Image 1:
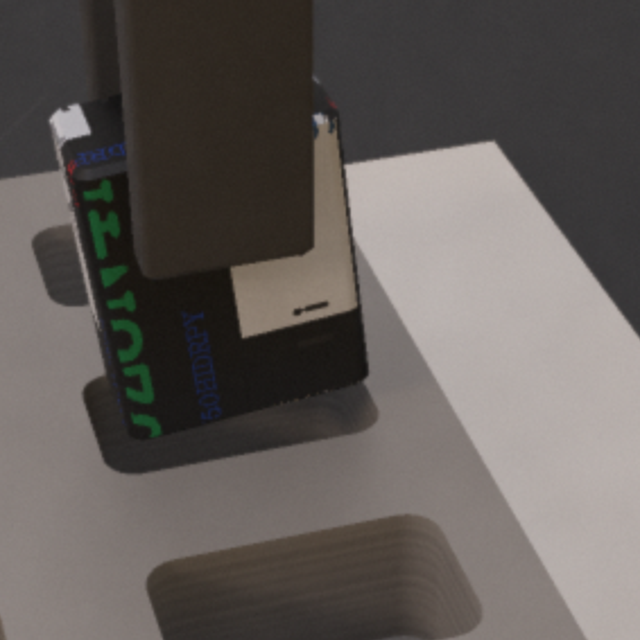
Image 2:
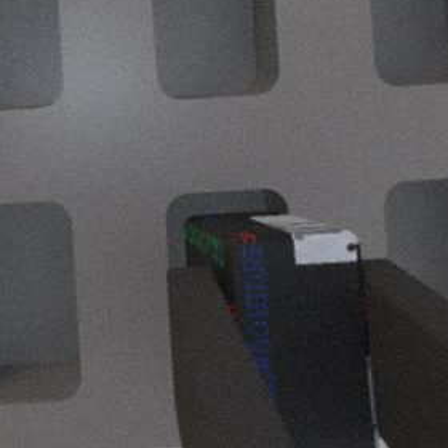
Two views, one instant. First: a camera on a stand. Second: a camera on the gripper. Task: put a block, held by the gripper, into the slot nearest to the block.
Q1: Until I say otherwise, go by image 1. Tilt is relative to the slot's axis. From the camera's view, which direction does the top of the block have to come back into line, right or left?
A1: Right
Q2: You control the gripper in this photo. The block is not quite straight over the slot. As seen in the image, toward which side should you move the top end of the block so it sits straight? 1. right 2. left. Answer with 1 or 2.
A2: 1
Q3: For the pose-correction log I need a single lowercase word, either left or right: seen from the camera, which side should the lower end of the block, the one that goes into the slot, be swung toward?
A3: left
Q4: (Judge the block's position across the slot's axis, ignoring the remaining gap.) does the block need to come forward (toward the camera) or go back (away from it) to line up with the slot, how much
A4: forward, 1.0 mm
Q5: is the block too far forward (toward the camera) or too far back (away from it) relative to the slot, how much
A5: too far back, 1.0 mm
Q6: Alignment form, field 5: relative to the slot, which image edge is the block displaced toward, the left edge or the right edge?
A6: Right edge
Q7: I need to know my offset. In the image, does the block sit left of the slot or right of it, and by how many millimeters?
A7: Right of it, 1.1 mm
